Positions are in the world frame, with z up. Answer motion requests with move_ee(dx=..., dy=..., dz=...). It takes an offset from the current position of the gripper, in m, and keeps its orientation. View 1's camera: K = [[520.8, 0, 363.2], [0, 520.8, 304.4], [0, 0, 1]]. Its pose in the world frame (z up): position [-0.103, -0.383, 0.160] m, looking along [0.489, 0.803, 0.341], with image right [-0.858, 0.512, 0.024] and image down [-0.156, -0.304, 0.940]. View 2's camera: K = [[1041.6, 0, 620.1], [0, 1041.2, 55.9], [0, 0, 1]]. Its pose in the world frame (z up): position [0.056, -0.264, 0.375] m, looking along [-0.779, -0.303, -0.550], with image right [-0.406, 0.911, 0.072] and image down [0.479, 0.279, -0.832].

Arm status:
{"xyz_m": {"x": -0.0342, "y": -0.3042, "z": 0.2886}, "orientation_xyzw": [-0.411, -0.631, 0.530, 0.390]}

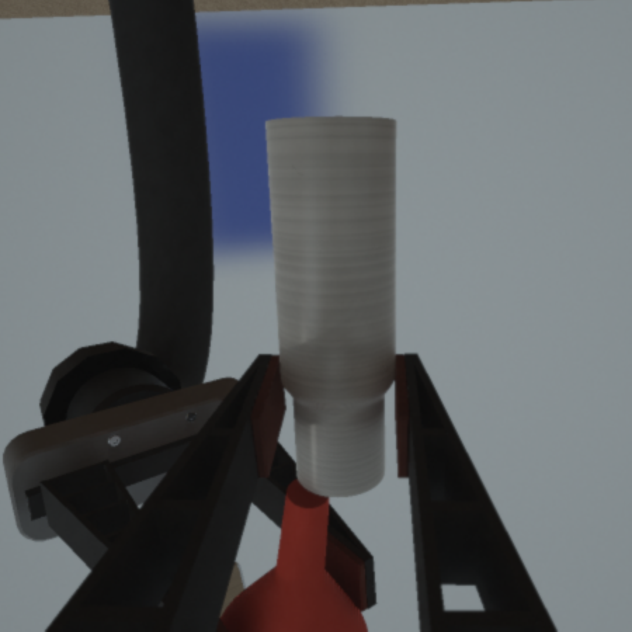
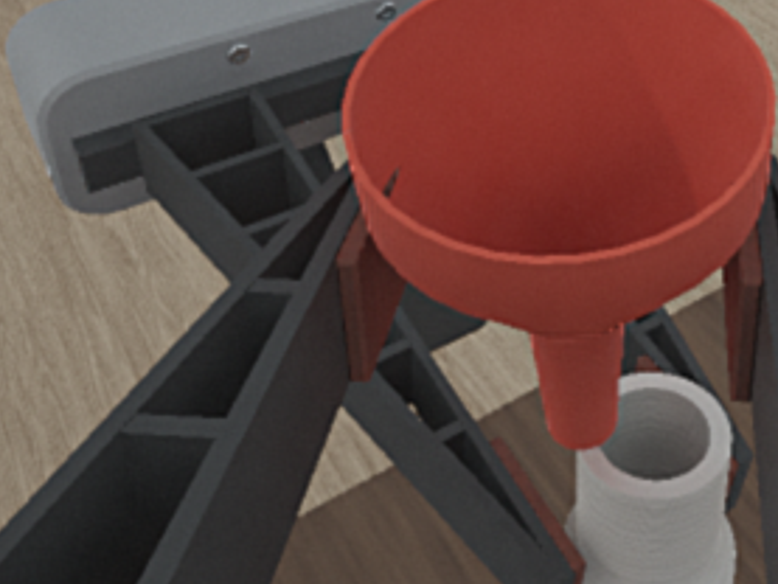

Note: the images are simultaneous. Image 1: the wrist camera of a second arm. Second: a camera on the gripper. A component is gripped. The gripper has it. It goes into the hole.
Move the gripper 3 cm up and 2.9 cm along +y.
move_ee(dx=0.0000, dy=0.0290, dz=0.0300)
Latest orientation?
[-0.411, -0.631, 0.530, 0.390]
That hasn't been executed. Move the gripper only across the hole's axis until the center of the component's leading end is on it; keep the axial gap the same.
move_ee(dx=-0.0029, dy=0.0103, dz=0.0007)
